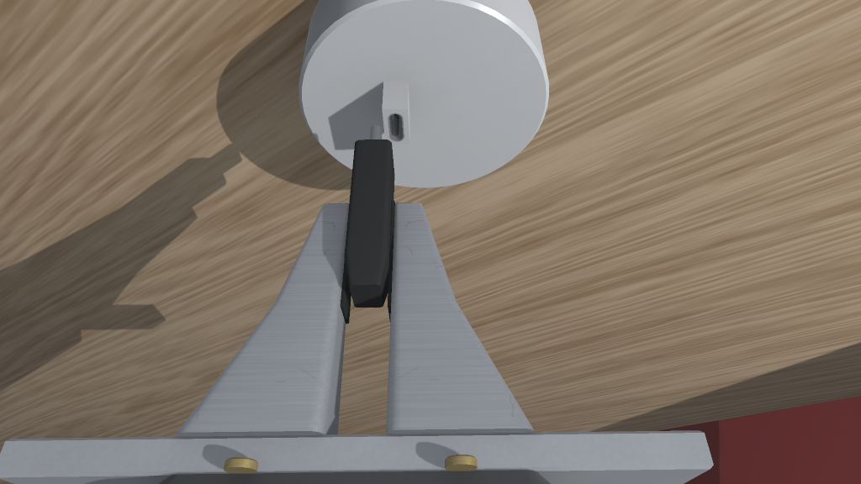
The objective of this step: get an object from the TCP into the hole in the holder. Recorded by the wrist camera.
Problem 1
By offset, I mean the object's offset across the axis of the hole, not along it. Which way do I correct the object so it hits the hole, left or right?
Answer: right
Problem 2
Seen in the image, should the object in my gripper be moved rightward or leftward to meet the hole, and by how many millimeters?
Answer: Rightward, 5 mm
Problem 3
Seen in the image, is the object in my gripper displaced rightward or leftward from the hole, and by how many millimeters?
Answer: Leftward, 5 mm
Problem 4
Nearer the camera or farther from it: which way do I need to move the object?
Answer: Nearer the camera.
